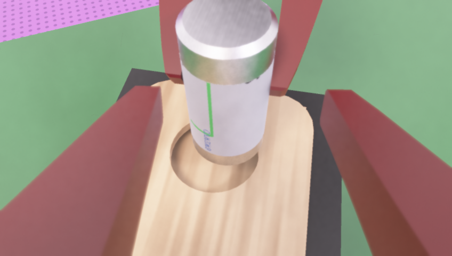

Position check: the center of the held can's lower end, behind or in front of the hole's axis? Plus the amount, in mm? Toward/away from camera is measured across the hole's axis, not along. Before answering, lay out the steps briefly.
Lower end at [227, 137], hole at [214, 151]
Gap along the axis ≈ 8.8 mm
Pushed straight in, it lands at [227, 148]
Its miss has a component of 2.4 px away from the viewer
Scale that way ≈ 2.02 px/mm
Offset = 2.4 / 2.02 = 1.2 mm
=> 1.2 mm behind
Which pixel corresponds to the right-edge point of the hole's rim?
[258, 150]
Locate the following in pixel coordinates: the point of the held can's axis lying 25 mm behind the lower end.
[227, 97]
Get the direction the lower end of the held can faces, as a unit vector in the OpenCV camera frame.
[0.01, 0.58, 0.82]
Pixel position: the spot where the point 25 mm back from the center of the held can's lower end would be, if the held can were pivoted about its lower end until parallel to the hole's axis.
[227, 97]
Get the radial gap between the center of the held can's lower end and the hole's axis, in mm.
5.9
